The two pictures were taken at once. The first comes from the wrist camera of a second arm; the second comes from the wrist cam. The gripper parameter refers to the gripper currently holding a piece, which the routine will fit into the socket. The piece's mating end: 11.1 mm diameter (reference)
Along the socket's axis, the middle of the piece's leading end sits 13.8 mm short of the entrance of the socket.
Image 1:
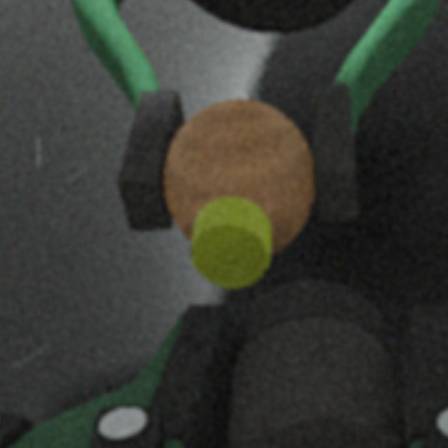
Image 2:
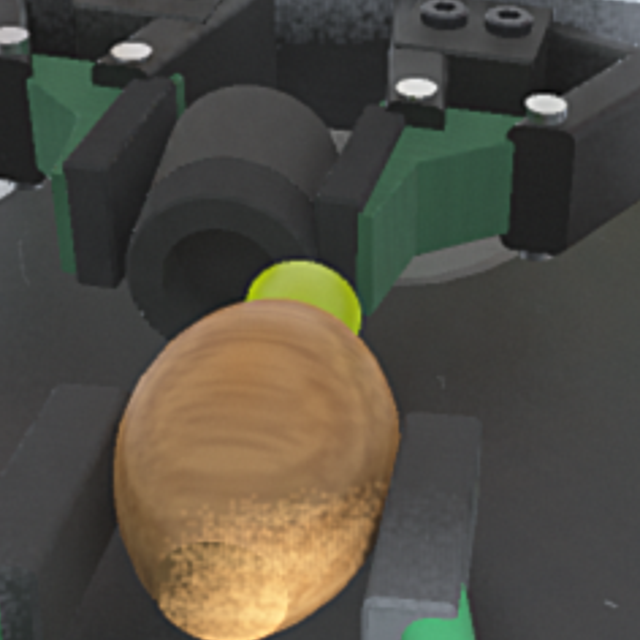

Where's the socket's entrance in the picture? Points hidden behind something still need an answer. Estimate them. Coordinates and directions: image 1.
(311, 342)
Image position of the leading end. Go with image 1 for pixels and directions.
(229, 257)
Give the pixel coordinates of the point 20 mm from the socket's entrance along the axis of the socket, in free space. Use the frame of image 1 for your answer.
(306, 264)
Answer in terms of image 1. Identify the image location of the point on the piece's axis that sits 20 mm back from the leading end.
(239, 191)
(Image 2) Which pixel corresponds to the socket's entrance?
(221, 281)
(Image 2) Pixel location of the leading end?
(304, 308)
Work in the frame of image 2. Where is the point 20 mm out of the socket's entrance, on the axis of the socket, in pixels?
(190, 390)
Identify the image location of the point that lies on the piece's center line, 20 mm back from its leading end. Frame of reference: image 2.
(269, 429)
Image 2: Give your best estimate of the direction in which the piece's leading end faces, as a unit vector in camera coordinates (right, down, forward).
[0.06, -0.60, 0.80]
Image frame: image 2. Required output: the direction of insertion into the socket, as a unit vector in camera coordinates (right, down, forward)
[0.01, -0.61, 0.79]
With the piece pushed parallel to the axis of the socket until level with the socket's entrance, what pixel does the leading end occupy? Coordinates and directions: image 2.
(319, 237)
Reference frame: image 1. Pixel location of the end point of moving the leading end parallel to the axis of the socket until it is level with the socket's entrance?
(226, 312)
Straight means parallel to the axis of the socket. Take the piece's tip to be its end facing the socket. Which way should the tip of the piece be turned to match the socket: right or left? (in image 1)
Right
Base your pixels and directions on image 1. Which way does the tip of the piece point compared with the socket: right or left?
Left
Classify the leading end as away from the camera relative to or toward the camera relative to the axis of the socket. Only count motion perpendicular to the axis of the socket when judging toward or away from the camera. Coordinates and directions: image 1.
Toward
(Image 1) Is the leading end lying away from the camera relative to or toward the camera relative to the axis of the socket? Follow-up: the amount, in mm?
Toward, 4.9 mm
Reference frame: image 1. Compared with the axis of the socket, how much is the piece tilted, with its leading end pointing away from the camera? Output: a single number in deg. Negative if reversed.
0
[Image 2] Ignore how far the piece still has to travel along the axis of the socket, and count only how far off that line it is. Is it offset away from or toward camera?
Toward
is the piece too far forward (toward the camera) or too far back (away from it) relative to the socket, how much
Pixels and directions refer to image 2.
too far forward, 8.3 mm
